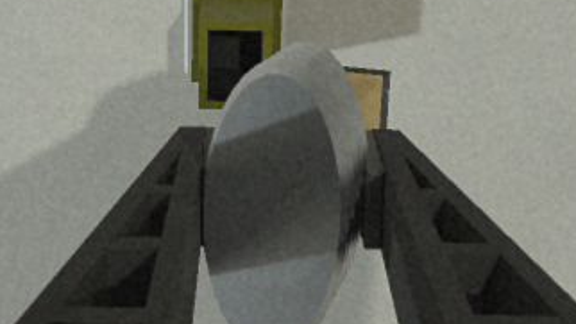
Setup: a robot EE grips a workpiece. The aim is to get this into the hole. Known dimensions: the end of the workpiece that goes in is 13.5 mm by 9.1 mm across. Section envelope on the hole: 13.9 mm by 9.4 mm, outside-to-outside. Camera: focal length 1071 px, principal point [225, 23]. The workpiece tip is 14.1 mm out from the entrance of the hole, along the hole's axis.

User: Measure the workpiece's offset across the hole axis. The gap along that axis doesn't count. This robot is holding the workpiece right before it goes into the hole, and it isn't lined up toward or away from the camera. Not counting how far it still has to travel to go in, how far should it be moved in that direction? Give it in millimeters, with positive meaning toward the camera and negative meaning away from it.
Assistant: +2.2 mm

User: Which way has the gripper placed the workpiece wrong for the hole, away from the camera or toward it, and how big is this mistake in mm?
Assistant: Away from the camera, 2.2 mm.

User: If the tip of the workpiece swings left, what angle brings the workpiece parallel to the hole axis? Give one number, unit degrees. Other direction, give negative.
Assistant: 14

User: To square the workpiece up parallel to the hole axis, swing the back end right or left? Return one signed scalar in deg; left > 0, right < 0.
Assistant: -14

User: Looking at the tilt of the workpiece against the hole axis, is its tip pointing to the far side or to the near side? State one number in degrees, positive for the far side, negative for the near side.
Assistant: 17

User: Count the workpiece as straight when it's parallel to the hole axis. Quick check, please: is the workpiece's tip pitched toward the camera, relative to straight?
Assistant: No
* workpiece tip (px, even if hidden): [361, 107]
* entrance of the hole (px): [234, 66]
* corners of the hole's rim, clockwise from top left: [209, 30], [262, 32], [260, 101], [208, 100]
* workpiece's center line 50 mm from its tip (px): [291, 190]
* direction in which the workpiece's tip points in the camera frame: [0.29, -0.13, 0.95]
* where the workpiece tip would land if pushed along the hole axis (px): [354, 70]
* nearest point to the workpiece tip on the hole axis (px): [233, 103]
